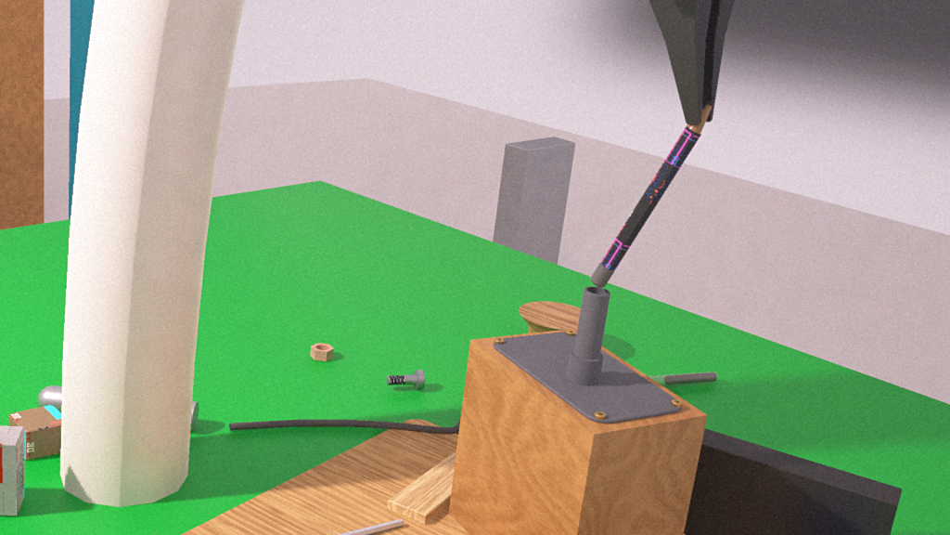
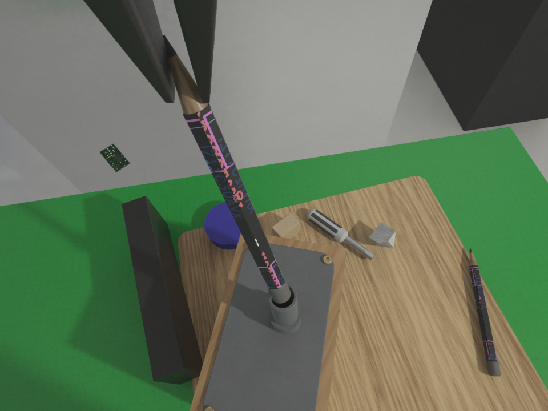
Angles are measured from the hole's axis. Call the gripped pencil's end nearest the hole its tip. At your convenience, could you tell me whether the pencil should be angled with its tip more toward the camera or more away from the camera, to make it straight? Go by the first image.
Toward
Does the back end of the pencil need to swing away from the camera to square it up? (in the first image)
Yes
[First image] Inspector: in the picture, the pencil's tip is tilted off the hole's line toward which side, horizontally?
Left
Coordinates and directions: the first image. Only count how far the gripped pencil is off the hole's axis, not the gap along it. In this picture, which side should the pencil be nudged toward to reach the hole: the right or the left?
It should be nudged toward the right.
